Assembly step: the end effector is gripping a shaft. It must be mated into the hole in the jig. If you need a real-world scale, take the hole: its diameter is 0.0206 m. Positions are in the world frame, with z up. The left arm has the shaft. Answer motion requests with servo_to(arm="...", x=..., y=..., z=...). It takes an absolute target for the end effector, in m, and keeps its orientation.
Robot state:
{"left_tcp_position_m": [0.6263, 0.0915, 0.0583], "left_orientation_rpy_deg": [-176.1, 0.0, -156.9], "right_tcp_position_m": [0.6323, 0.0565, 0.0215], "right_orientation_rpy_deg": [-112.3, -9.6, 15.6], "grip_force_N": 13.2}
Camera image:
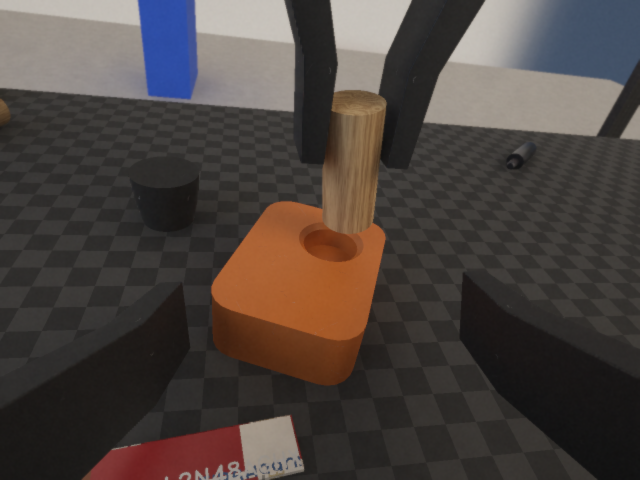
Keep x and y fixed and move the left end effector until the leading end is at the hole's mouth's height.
servo_to(arm="left", x=0.6263, y=0.0915, z=0.0477)

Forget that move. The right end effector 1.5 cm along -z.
servo_to(arm="right", x=0.6323, y=0.0565, z=0.0065)
